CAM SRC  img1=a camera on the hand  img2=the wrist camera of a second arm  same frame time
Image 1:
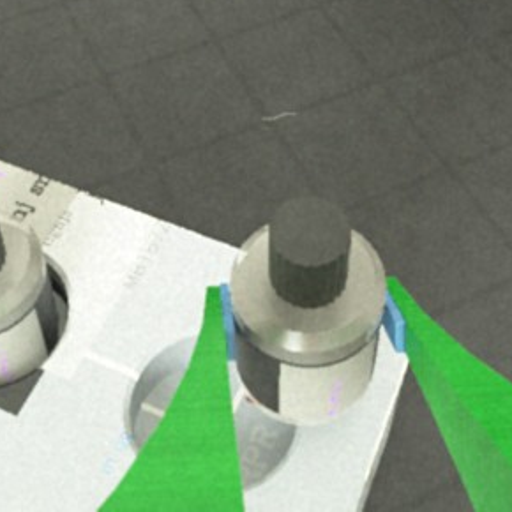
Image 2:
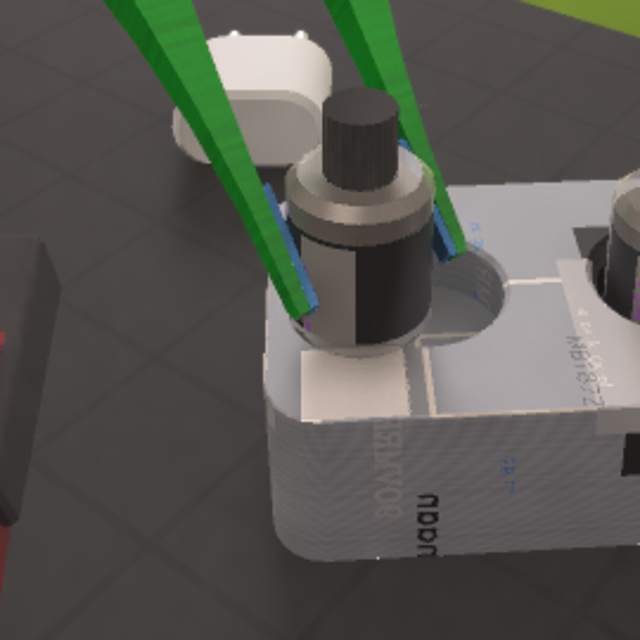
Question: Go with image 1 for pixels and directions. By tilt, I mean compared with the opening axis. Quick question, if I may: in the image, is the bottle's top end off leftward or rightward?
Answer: It is off 2° leftward.

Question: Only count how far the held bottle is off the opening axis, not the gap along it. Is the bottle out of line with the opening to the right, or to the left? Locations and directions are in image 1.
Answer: right

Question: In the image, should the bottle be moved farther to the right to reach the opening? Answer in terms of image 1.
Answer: No

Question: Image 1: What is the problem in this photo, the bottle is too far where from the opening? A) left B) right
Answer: B

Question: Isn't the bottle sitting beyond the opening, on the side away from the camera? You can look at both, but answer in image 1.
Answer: Yes
